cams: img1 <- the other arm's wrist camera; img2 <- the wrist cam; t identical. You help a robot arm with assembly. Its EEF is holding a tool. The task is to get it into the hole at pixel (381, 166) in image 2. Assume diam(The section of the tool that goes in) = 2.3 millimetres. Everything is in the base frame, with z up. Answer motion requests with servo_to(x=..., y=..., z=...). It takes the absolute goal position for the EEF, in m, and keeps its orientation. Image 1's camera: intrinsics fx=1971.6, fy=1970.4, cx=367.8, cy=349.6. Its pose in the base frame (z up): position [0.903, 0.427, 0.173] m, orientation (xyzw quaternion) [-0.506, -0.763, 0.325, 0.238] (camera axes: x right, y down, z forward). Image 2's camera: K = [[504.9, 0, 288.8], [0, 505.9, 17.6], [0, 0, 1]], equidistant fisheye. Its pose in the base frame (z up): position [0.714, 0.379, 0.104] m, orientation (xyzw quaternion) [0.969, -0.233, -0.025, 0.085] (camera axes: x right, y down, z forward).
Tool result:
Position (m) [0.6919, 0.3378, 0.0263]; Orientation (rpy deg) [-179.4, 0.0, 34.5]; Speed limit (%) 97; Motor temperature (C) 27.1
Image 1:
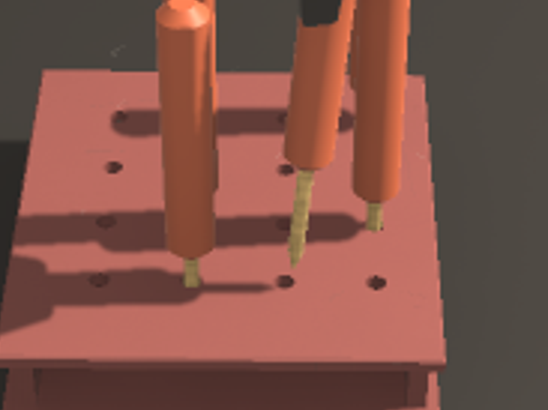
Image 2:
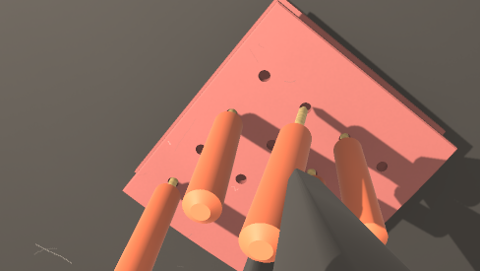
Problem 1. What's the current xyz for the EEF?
[0.6919, 0.3378, 0.0263]
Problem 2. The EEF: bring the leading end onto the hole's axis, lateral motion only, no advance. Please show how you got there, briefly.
Now at [0.6919, 0.3378, 0.0263]
Move by [0.0106, -0.0273, 0.0000]
x: 0.6919 + 0.0106 = 0.7025
y: 0.3378 - 0.0273 = 0.3105
z: 0.0263 + 0.0000 = 0.0263
Answer: servo_to(x=0.7025, y=0.3105, z=0.0263)
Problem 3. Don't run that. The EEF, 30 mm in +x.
servo_to(x=0.7219, y=0.3378, z=0.0263)
